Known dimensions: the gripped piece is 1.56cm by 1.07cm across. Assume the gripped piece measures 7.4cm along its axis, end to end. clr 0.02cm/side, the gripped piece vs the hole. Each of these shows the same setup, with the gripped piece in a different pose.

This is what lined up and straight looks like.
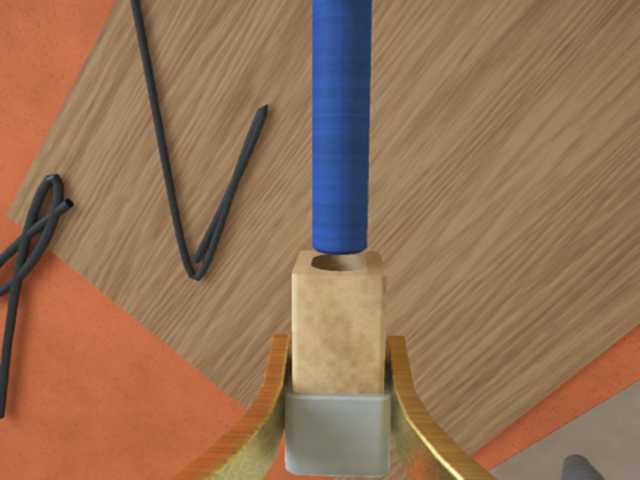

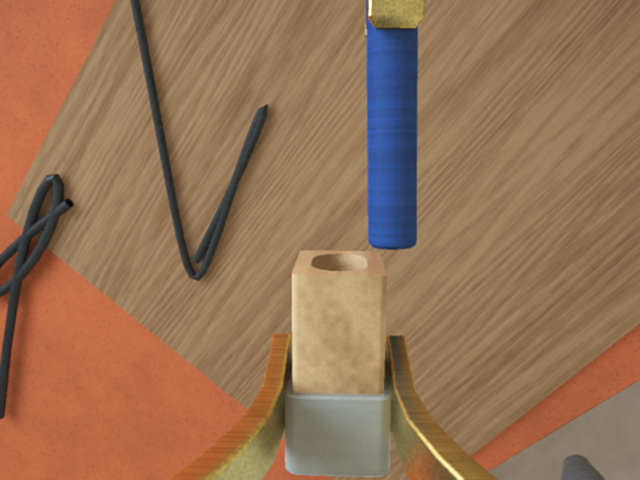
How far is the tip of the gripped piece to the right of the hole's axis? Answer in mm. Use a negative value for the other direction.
+11.0

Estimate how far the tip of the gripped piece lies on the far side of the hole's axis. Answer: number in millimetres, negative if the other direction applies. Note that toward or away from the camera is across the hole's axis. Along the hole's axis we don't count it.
+17.6
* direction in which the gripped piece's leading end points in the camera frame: [0.02, 0.99, 0.15]

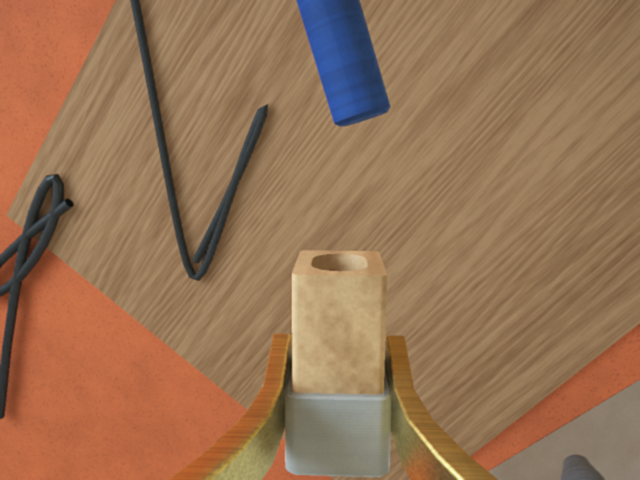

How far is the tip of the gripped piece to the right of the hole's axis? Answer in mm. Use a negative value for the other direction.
+4.4

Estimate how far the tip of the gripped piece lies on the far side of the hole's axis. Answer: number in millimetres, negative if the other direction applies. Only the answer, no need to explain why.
+2.3
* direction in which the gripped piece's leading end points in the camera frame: [0.30, 0.94, 0.14]

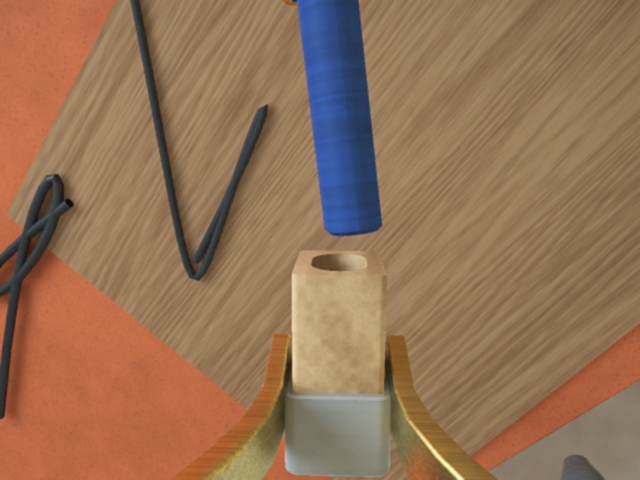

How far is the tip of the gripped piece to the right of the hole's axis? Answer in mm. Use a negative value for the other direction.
+2.6

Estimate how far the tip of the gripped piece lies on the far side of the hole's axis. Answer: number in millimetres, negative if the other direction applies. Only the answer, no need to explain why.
+1.0
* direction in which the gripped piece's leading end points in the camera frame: [0.12, 0.98, 0.13]

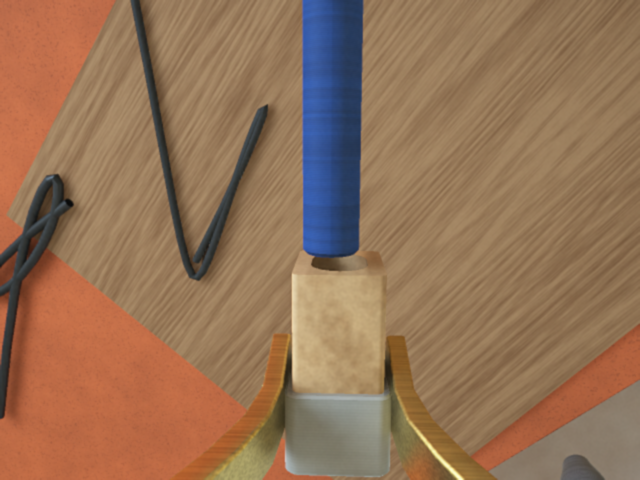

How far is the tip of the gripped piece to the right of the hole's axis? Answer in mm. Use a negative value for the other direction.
-1.6

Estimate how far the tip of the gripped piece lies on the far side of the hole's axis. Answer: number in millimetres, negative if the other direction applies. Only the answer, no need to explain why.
-1.6
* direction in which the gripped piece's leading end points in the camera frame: [0.00, 0.98, 0.18]
